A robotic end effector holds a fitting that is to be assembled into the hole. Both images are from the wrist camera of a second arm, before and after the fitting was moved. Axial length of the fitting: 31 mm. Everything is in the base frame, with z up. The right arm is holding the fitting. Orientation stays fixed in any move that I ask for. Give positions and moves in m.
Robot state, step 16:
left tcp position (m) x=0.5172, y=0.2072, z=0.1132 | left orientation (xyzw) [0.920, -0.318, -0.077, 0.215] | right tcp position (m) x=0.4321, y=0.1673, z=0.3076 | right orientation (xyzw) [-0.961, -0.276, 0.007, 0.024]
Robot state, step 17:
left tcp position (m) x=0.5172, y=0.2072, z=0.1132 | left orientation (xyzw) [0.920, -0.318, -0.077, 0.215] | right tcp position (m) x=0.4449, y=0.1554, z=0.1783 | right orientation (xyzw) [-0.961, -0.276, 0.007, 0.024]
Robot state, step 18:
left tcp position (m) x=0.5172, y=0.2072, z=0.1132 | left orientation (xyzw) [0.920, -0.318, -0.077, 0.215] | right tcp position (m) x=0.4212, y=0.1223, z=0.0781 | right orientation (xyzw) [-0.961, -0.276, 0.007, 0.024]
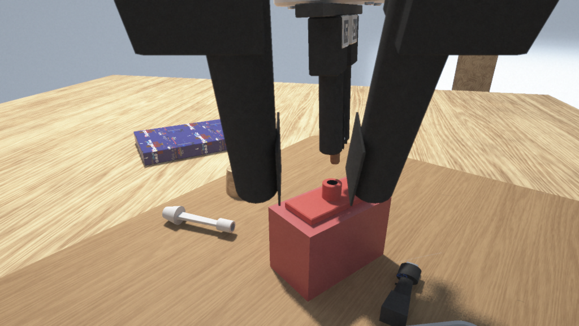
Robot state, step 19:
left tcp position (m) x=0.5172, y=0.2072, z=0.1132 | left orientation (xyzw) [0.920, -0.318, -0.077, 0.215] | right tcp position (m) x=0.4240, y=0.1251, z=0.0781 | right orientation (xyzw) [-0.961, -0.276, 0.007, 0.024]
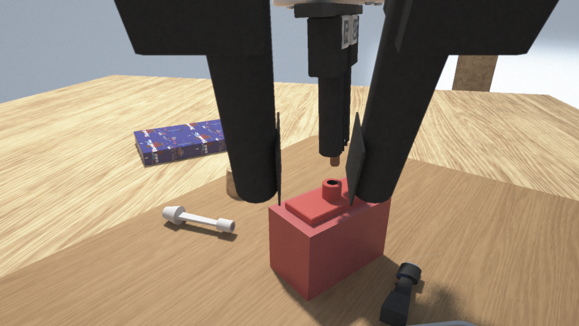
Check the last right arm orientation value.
[-0.961, -0.276, 0.007, 0.024]

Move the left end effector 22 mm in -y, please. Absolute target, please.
x=0.5172, y=0.1852, z=0.1132
